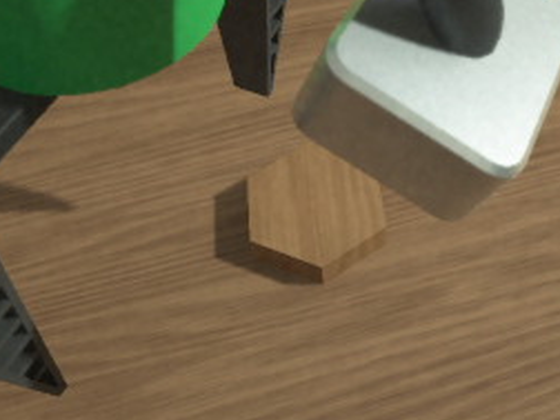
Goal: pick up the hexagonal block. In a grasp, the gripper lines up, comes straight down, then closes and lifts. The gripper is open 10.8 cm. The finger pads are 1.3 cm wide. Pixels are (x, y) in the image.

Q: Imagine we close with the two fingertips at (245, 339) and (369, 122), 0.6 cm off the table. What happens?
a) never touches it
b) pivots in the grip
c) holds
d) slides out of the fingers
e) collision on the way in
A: c
